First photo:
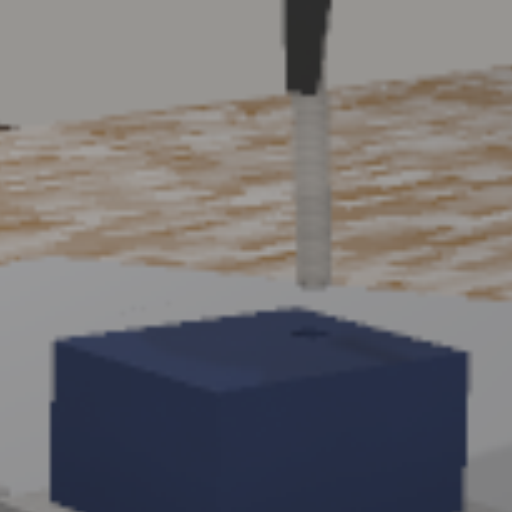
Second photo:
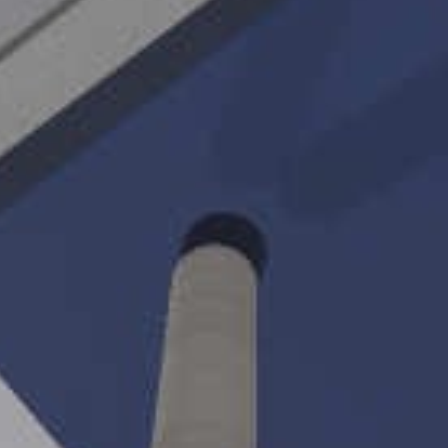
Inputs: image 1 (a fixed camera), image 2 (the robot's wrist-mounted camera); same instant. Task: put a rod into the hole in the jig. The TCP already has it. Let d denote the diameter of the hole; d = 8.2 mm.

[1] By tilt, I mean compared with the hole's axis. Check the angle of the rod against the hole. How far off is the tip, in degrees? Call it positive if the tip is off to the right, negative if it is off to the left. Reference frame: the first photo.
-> +3°
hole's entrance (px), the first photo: (310, 333)
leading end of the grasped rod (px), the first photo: (315, 286)
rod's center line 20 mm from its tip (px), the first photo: (312, 193)
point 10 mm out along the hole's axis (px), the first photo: (311, 286)
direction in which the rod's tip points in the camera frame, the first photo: [0.02, 1.00, 0.06]
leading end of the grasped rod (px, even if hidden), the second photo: (214, 280)
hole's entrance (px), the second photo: (223, 254)
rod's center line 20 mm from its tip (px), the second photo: (209, 373)
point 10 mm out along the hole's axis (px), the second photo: (221, 288)
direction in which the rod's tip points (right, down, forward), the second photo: [-0.02, -0.37, 0.93]
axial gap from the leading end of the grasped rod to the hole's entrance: 10 mm
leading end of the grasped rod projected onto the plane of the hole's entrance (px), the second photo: (217, 247)
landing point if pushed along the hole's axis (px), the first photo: (313, 333)
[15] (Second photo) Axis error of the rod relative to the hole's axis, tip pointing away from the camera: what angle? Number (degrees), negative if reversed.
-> -3
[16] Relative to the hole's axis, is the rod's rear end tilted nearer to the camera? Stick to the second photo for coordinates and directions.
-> no
